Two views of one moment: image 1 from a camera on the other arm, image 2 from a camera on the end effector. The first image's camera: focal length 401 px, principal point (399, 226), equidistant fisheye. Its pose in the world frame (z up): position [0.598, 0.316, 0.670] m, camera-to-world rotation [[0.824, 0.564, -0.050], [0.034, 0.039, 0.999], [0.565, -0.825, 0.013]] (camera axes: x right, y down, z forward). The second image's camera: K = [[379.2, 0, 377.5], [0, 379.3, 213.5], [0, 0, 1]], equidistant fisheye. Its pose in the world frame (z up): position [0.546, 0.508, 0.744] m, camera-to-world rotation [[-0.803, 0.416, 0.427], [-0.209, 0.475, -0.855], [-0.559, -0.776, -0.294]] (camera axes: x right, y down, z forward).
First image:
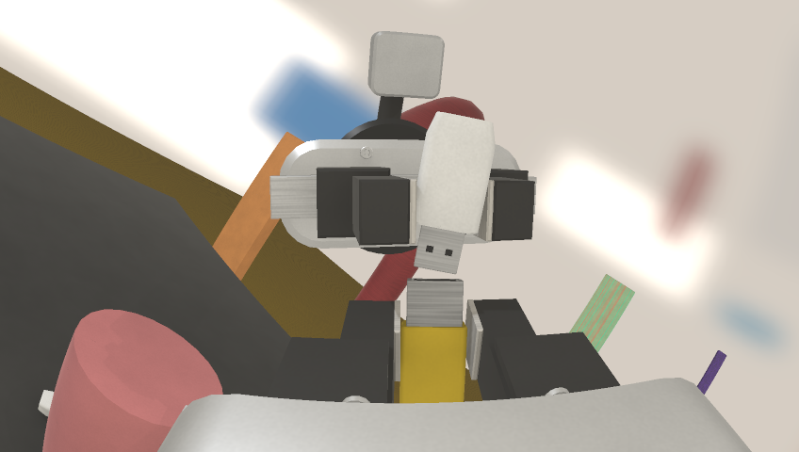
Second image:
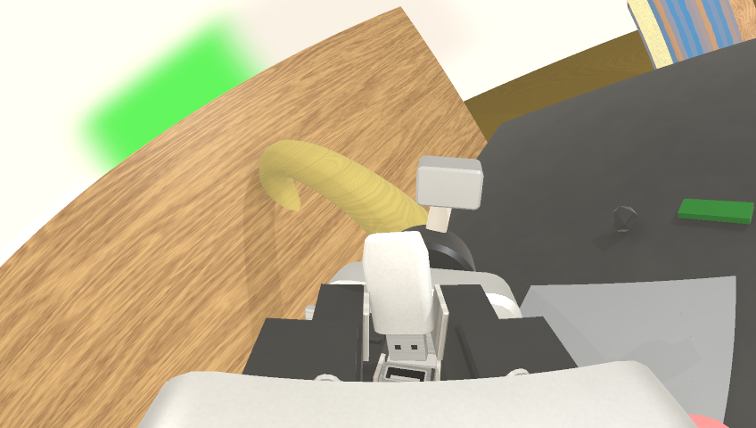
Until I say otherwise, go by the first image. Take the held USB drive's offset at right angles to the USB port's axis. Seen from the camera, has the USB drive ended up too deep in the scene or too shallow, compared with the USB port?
Too shallow
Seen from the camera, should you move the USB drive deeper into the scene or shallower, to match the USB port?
Deeper
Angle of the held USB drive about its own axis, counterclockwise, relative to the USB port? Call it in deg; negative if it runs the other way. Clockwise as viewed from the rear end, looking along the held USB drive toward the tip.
-0.3
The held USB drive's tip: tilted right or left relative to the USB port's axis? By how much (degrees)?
Left, 10.4°
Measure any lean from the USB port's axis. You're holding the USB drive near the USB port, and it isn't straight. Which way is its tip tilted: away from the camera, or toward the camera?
away
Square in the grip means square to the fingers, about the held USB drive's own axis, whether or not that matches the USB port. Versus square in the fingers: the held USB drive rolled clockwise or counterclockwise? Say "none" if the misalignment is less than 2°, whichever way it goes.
Clockwise
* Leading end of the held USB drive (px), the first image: (434, 268)
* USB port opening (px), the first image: (434, 280)
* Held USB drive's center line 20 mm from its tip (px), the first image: (449, 198)
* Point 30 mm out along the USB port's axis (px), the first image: (436, 177)
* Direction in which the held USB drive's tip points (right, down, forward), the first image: [-0.18, 0.97, 0.17]
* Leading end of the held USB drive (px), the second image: (409, 357)
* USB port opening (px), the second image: (405, 375)
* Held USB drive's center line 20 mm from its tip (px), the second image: (402, 304)
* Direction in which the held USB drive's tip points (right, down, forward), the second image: [0.15, 0.95, 0.26]
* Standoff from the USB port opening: 3.7 mm
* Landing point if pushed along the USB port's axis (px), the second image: (408, 363)
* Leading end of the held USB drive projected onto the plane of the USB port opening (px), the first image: (434, 281)
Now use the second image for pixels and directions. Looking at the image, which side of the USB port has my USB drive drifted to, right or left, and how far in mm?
Right, 0.9 mm
